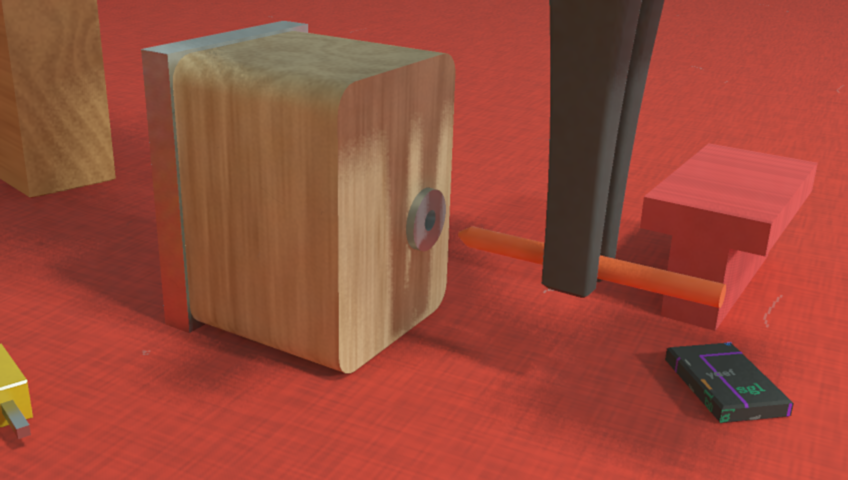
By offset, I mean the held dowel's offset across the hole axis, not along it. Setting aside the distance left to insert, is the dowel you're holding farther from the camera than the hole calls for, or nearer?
Nearer

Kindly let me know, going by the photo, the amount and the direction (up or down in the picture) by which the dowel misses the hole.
Down, 1.5 mm

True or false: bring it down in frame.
False
